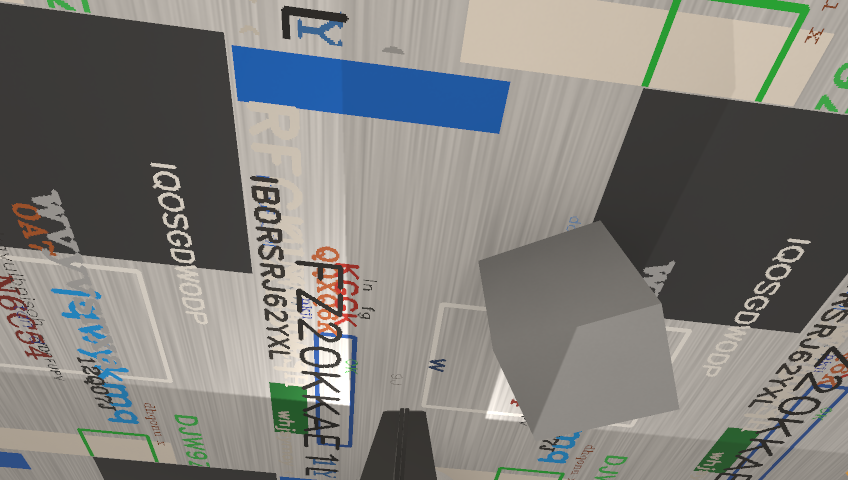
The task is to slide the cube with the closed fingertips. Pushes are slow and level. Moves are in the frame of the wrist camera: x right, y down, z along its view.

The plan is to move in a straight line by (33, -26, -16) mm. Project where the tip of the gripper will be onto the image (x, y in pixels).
(528, 349)

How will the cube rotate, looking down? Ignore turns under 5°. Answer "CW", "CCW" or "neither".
CW
